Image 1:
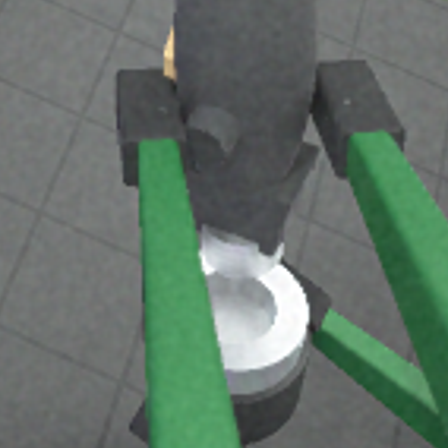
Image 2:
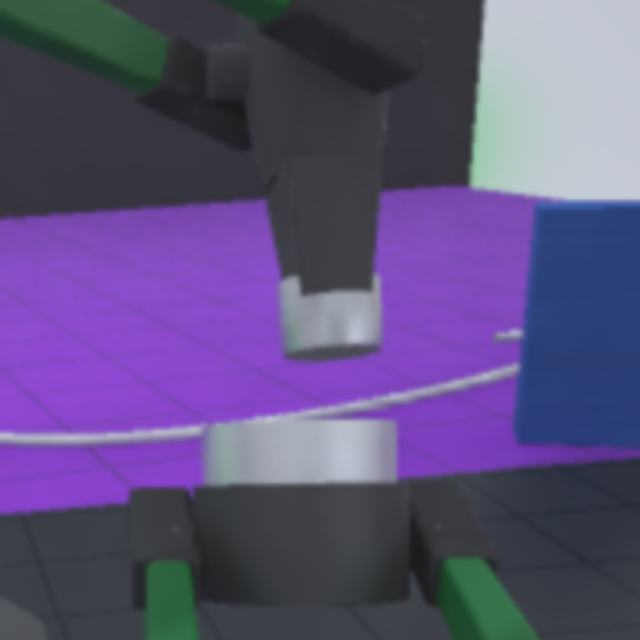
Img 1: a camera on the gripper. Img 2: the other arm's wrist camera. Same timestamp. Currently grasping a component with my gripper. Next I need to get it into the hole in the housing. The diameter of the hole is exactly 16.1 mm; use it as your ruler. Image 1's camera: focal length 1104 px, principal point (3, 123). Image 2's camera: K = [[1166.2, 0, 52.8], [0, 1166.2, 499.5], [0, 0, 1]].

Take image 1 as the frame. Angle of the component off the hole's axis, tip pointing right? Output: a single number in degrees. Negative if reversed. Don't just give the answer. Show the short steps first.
Tip at (241, 248)
50 mm back along its center line: (244, 37)
If it were straight, that would be at (269, 35)
The difference has a component of 24.4 px left
At about 7.09 px/mm, that's 24.4 / 7.09 = 3.4 mm
Its tail end leans asin(3.4 / 50) = 4° that way, so its tip points right
Answer: +4
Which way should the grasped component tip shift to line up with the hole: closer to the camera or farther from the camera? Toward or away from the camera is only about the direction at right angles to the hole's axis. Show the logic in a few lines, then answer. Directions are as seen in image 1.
Image 1: tip at (241, 248), hole at (231, 305)
Image 2: tip at (331, 353), hole at (297, 425)
Let g be the gap along the axis, d the offset away from image 1's camera, and s the offset to the right in image 1
s ≈ 0.4 mm
In image 1 it looks 10.1 mm out along the axis: 0.58 g + 0.82 d = 10.1
In image 2 it looks 10.0 mm out along the axis: 1.0 g - 0.02 d + 0.04 s = 10.0
Solving: g = 10.1 mm, d = 5.2 mm
Answer: Closer
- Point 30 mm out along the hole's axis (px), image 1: (245, 197)
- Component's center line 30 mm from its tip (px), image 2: (319, 144)
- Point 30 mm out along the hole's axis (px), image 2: (294, 210)
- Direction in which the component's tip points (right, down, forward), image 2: [0.05, 1.00, -0.05]
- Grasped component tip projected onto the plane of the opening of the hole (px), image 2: (332, 424)
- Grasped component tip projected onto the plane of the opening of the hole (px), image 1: (236, 282)
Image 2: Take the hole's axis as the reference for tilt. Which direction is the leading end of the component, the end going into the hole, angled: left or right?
right
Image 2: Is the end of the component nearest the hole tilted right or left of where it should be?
right
